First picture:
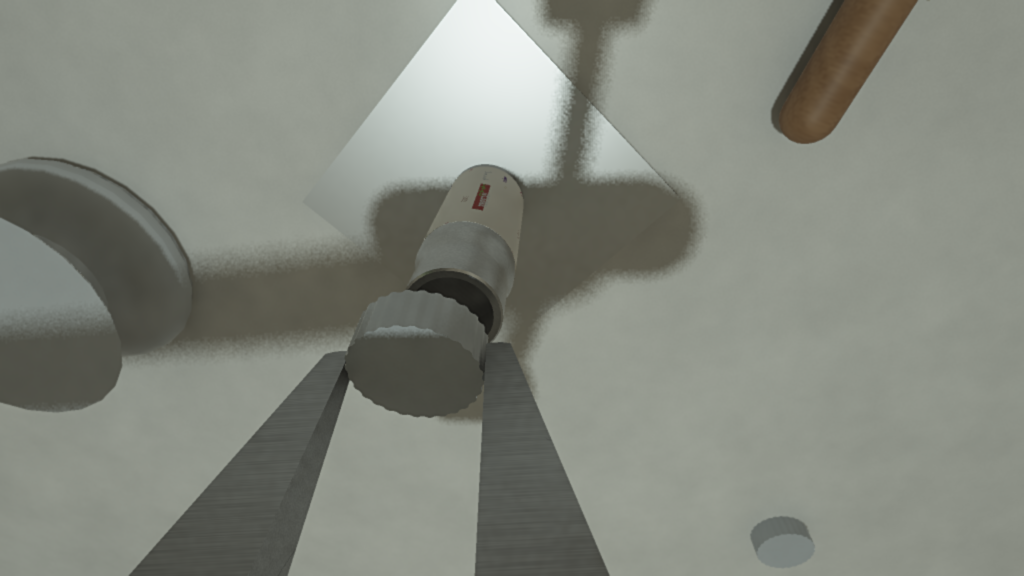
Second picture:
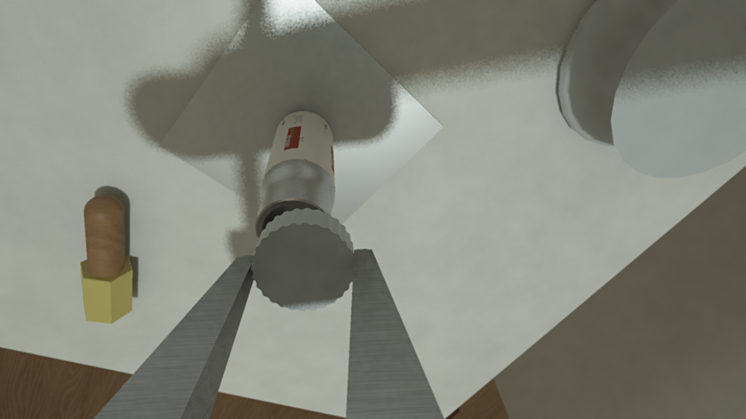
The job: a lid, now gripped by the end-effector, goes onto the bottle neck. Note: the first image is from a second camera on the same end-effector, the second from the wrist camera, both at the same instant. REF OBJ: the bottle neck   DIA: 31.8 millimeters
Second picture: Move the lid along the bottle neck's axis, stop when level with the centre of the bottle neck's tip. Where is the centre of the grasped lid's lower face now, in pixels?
(307,230)
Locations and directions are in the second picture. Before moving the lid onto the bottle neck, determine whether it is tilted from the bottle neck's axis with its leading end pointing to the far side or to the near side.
Far side
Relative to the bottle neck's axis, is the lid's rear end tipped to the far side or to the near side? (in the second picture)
Near side
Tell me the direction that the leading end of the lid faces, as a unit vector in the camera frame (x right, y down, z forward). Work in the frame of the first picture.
[0.06, -0.64, 0.76]
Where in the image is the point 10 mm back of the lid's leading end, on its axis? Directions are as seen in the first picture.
(416,366)
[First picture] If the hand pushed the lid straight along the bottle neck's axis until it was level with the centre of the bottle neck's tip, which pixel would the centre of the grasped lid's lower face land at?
(433,313)
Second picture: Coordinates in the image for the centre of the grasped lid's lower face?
(306,251)
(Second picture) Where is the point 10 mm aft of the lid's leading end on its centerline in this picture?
(304,264)
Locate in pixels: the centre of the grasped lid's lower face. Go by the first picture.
(423,339)
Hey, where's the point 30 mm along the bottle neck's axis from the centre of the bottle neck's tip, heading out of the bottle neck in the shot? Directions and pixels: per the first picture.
(432,377)
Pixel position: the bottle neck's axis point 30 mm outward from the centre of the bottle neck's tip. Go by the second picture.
(288,281)
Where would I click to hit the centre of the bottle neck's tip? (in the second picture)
(294,230)
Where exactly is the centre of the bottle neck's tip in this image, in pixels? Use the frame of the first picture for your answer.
(451,314)
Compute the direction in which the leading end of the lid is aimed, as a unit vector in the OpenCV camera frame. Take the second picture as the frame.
[-0.10, -0.39, 0.92]
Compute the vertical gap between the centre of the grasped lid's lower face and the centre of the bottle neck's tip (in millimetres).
13.8 mm
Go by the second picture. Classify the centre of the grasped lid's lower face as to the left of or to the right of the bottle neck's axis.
Right
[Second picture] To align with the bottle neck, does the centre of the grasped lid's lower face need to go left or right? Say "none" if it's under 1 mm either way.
Left
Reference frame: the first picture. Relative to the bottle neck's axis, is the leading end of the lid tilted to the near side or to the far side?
Near side
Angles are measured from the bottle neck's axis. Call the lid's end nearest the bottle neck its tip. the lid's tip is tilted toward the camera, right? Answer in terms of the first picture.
yes
